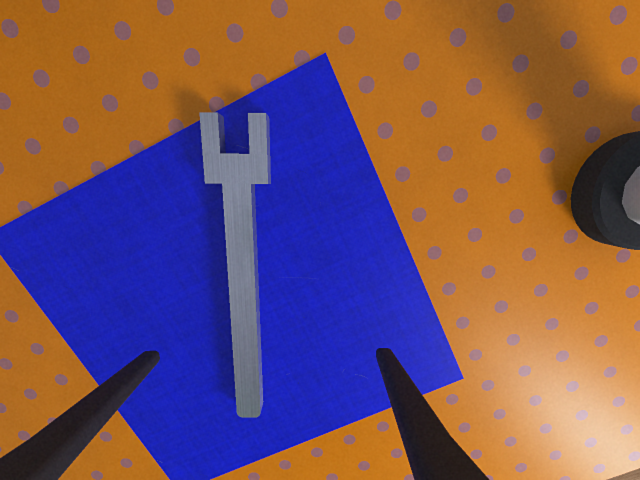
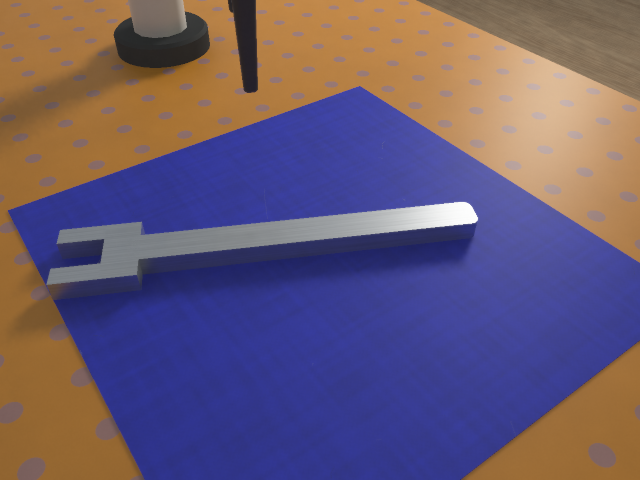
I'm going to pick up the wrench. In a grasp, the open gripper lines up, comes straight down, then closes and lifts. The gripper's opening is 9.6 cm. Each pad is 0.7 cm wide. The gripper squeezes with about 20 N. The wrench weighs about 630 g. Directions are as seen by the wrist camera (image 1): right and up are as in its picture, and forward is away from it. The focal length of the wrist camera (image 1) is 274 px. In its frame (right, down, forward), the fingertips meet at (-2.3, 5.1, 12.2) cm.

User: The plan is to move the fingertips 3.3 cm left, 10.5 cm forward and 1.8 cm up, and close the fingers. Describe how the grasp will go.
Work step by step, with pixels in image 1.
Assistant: Open fingertips: (193, 280) and (309, 279)
Their height above the table: 0.9 cm
Way in: clear.
The fingers overlap it by 0.4 cm from their tips.
Width at the pads: 2.1 cm
Once gripped, the pads press on it head-on.
Weight: about 630 g
Center of mass: (243, 267), 1.0 cm horizontally from the middle of where it's gripped
The pads can hold that.
Answer: It's held firmly, and lifts cleanly.

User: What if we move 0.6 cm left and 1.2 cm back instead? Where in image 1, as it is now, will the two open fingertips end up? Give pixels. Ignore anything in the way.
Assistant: (127, 368) and (366, 365)

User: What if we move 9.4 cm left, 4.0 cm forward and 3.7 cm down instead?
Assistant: (40, 390) and (203, 388)

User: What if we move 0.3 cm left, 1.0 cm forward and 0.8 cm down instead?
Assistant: (165, 363) and (365, 360)

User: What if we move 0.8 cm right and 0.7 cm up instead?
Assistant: (177, 340) and (394, 338)
